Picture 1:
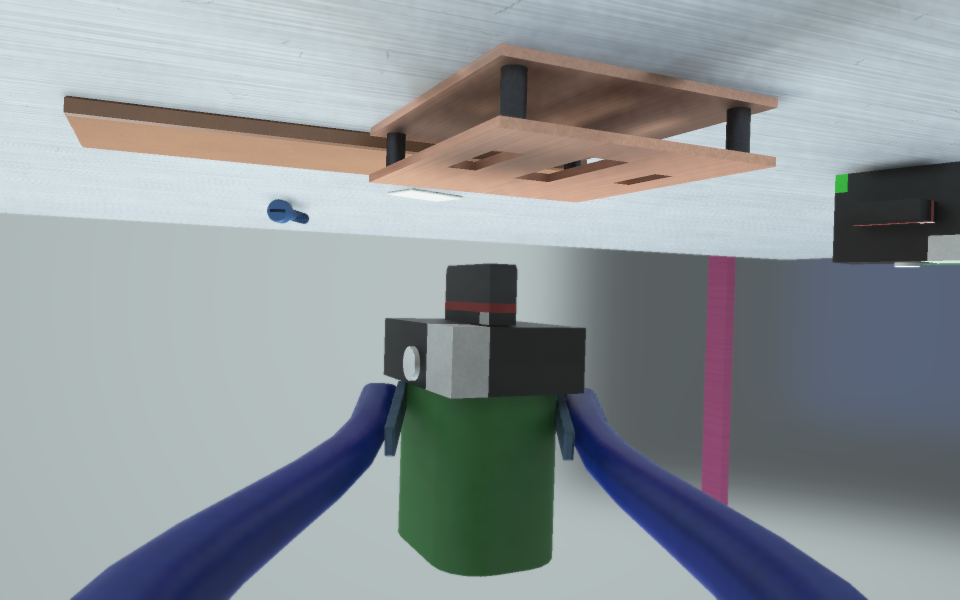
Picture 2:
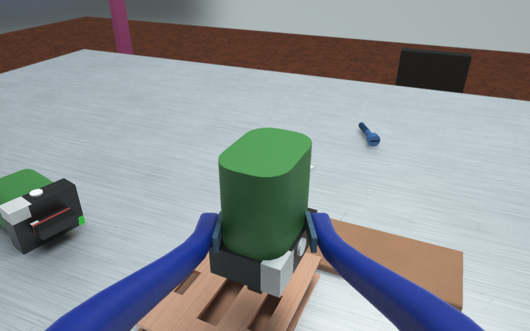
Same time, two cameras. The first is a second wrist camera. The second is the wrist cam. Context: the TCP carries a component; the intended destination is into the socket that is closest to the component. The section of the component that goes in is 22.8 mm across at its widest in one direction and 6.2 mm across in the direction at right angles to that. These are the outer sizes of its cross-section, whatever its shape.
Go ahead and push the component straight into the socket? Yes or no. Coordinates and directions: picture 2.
Yes. It's lined up and straight, so push it straight in.
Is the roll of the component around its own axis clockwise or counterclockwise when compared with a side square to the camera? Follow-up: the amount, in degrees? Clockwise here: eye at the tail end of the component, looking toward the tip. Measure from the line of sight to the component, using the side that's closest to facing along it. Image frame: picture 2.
Clockwise, 25°
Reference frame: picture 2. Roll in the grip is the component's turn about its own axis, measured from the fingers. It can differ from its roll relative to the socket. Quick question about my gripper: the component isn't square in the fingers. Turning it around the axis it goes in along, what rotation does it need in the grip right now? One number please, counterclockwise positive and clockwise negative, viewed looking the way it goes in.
25°
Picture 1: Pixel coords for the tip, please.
(480, 265)
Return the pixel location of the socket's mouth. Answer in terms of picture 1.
(483, 161)
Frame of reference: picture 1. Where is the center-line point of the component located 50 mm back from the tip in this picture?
(473, 493)
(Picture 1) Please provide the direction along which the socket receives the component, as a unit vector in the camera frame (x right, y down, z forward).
[0.03, -1.00, -0.01]
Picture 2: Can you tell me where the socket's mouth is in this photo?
(265, 311)
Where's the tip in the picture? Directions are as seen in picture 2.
(266, 274)
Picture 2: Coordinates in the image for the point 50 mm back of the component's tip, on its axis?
(266, 175)
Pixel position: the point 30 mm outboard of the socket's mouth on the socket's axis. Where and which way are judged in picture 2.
(265, 262)
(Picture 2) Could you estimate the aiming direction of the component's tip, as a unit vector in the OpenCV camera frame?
[0.00, 0.87, 0.49]
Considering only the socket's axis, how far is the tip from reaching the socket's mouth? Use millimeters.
23 mm
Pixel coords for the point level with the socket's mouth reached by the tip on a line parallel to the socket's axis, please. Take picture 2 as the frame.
(265, 311)
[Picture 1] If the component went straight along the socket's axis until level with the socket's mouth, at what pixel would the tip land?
(483, 161)
